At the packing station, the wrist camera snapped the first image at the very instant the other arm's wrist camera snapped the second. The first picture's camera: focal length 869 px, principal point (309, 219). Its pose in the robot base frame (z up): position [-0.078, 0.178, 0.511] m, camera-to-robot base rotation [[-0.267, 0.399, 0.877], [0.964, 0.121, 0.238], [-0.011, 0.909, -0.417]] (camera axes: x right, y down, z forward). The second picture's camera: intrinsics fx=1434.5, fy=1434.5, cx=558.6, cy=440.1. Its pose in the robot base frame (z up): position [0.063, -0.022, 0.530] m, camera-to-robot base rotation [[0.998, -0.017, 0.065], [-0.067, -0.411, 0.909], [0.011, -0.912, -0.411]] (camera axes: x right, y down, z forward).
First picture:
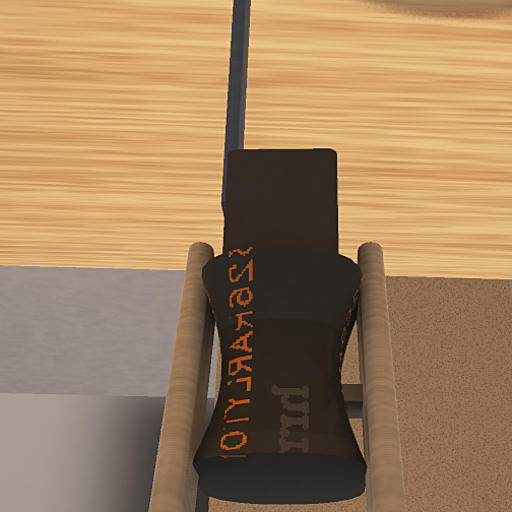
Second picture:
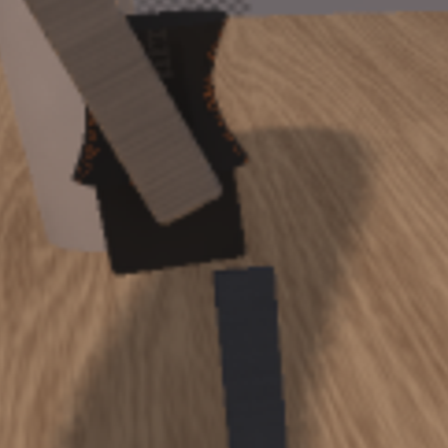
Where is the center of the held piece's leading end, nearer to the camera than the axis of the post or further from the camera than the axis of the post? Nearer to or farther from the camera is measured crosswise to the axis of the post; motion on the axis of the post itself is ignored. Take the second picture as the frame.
Further

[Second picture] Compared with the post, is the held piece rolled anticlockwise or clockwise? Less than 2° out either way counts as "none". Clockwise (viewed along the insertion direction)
none

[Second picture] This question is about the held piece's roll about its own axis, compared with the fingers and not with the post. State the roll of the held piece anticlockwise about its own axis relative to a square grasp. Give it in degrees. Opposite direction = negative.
0.9

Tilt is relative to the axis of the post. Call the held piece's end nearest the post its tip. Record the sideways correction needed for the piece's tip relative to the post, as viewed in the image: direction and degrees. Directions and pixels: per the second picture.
Left, 3.6°

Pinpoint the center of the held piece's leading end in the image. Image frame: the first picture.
(285, 191)

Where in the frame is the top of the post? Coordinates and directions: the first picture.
(230, 215)

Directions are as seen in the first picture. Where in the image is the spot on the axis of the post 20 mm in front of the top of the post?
(222, 358)

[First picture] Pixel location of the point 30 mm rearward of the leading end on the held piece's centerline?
(282, 426)

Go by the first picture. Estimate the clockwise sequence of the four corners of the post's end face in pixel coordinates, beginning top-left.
(220, 200), (234, 201), (240, 229), (226, 229)

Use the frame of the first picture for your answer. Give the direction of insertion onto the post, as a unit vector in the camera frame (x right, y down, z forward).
[0.01, -0.91, 0.42]

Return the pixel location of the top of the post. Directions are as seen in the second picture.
(243, 269)

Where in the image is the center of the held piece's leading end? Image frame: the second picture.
(177, 255)

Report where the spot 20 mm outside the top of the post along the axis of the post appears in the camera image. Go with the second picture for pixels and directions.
(233, 141)

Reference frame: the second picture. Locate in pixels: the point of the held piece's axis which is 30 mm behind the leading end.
(144, 63)

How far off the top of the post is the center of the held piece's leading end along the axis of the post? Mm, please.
0.8 mm

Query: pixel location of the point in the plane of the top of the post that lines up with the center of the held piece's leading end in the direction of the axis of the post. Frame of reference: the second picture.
(177, 260)

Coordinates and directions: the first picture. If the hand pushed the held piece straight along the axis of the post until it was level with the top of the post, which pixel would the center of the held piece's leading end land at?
(285, 185)

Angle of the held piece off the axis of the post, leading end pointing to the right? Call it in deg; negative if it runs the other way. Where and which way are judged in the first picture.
-0.4

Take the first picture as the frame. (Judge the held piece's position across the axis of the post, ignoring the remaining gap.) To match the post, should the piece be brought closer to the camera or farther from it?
Farther

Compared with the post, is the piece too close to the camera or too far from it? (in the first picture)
Too close

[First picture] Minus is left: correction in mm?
-7.1 mm
